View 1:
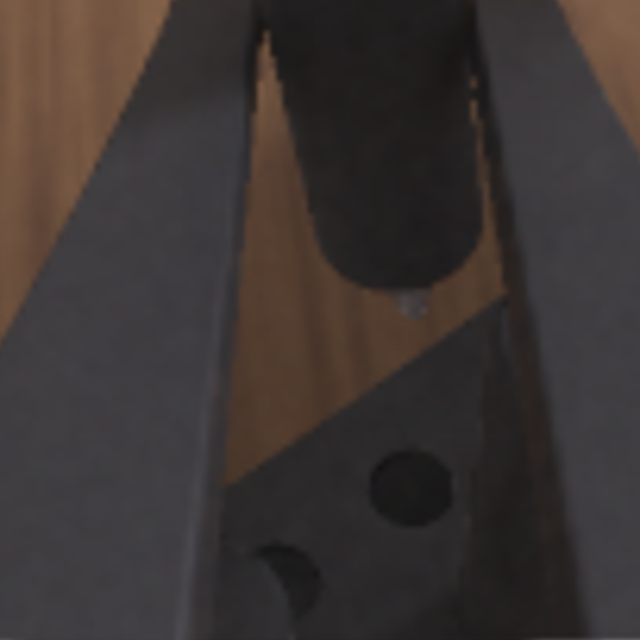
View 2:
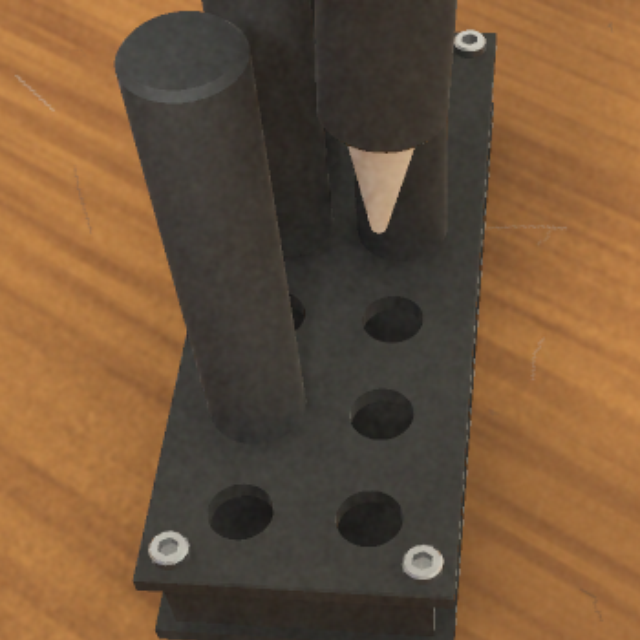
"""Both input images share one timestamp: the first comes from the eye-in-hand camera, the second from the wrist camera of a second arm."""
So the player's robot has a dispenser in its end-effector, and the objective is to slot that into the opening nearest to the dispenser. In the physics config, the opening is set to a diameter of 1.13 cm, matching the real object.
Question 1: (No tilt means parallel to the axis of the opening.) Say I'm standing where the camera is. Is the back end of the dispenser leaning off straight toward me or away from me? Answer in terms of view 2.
Away

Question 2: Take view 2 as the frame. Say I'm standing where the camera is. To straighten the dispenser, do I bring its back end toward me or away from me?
Toward

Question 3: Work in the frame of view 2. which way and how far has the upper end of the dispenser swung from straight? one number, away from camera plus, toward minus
+4°

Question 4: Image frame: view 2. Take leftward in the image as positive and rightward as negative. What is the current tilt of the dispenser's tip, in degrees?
4°

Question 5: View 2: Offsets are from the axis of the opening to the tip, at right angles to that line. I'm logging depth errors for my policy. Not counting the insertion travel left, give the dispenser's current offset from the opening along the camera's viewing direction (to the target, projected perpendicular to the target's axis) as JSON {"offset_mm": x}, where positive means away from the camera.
{"offset_mm": -0.7}

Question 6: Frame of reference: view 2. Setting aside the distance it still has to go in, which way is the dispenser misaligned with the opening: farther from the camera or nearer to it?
Nearer

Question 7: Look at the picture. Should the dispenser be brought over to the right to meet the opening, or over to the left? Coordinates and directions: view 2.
left

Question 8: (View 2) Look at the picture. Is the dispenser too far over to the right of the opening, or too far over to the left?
right
